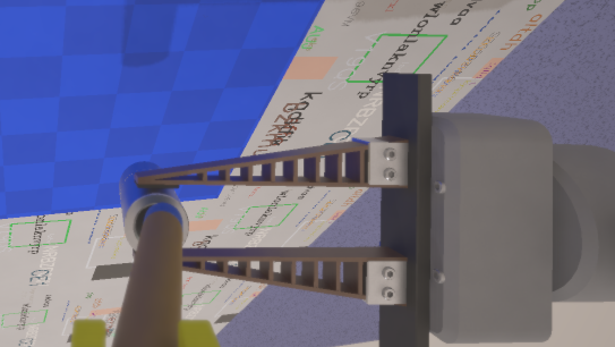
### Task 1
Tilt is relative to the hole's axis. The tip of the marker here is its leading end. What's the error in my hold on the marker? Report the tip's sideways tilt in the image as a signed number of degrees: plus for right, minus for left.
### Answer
9°

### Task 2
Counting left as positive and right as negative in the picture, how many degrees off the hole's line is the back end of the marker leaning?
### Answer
9°

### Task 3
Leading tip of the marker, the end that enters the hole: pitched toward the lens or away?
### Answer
Away

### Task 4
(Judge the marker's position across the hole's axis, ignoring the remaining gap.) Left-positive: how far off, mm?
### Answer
-3.1 mm

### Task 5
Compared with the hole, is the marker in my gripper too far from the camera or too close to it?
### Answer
It's too close to the camera.
